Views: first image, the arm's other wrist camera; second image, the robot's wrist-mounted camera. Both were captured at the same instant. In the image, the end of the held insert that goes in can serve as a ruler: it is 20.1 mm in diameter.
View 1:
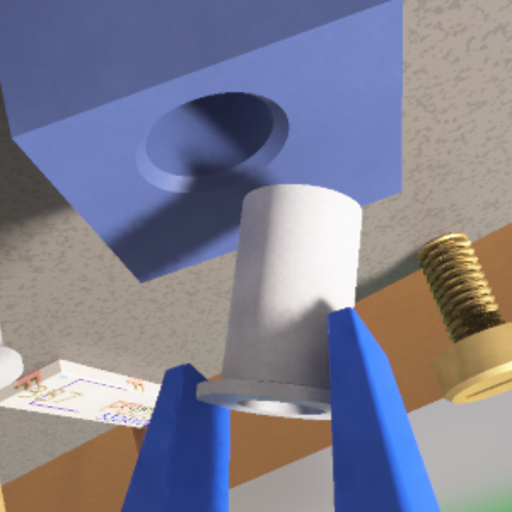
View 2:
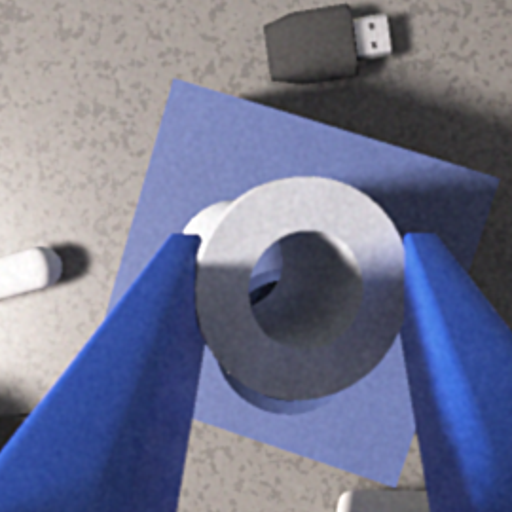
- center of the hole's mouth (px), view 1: (213, 146)
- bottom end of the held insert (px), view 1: (302, 208)
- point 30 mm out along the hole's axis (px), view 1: (267, 313)
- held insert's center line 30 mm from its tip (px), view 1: (283, 384)
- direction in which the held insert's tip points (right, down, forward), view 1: [0.11, -0.97, 0.22]
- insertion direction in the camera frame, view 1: [-0.29, -0.89, 0.35]
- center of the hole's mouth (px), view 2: (286, 342)
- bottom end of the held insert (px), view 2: (238, 263)
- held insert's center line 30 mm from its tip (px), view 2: (297, 286)
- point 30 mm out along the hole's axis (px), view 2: (259, 376)
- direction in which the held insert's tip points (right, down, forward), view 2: [-0.32, -0.12, 0.94]
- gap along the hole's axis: 9.6 mm
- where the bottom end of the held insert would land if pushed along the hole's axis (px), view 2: (248, 259)
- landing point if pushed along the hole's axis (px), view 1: (285, 162)

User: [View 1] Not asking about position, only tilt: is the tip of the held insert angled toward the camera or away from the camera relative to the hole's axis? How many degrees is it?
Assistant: toward, 5°

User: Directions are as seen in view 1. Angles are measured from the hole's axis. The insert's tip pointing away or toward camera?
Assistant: toward

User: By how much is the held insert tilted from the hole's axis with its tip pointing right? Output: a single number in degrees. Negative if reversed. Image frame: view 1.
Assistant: 24

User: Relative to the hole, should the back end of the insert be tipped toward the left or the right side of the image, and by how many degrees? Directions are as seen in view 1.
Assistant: Toward the right side, 24 degrees

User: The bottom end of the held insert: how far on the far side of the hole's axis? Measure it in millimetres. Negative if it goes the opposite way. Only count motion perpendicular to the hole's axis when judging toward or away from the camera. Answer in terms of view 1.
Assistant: 11.4

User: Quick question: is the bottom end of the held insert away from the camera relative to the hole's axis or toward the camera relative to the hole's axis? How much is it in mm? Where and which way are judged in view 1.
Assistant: away, 11.4 mm
